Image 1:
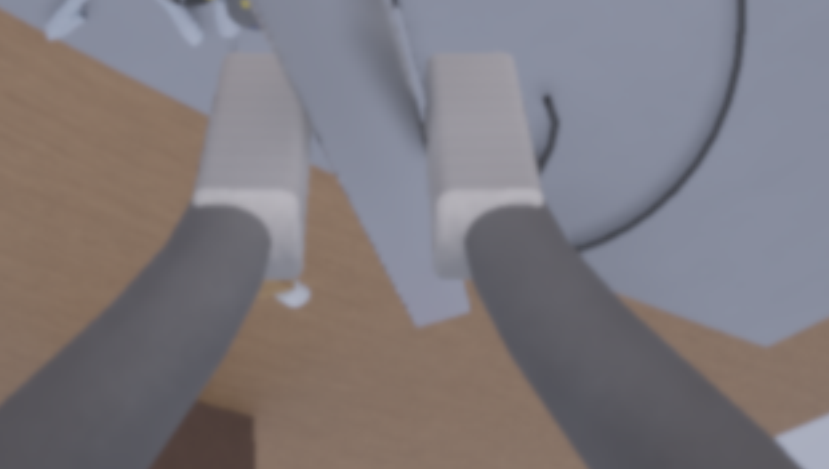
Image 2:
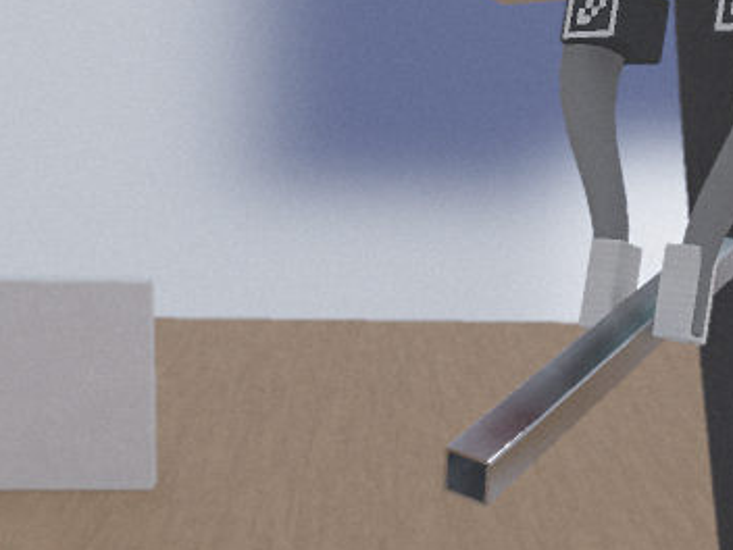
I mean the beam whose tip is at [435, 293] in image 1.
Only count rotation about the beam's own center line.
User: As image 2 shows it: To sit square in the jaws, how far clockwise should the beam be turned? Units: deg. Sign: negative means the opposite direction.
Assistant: -14

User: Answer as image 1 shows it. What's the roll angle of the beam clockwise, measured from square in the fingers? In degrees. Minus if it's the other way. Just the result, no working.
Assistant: -14
